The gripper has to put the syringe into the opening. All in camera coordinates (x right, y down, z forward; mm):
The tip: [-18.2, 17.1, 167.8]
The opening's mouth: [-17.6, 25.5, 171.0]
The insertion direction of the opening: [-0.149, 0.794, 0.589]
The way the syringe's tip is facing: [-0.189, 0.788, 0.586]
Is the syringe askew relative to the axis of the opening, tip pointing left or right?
left
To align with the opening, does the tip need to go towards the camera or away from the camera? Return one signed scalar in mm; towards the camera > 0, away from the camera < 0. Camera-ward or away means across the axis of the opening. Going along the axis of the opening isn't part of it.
+2.5
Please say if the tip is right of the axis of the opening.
no
